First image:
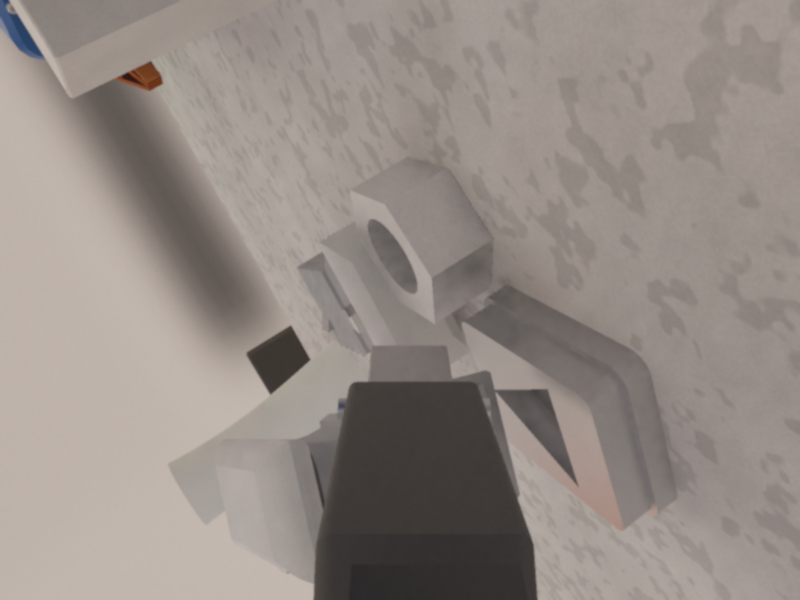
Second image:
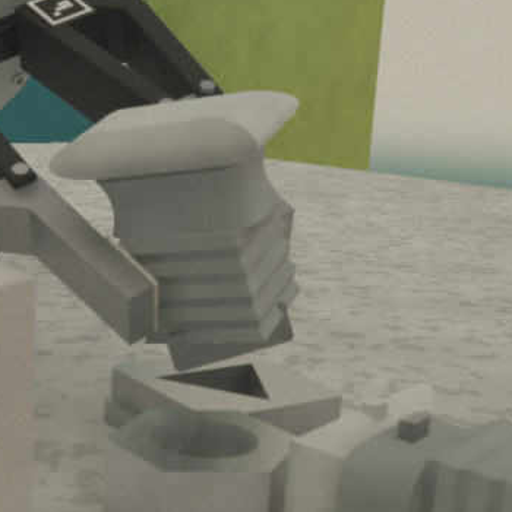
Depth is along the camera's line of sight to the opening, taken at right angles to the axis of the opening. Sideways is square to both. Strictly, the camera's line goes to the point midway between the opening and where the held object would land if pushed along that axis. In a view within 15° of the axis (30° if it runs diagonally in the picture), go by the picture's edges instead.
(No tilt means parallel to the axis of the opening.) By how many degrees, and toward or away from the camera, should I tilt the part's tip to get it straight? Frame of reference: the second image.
13.9 degrees, toward the camera.
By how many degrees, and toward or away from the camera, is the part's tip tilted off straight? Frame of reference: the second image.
13.9 degrees, away from the camera.
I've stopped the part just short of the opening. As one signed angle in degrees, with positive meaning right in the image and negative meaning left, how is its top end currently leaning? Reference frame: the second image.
-17.7°
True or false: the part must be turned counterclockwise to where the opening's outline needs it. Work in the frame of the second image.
False
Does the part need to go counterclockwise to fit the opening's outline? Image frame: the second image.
No
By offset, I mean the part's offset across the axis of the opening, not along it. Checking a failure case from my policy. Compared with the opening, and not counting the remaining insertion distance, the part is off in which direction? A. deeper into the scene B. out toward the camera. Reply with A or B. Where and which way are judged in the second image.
B
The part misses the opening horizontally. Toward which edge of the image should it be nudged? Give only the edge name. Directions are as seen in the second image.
left
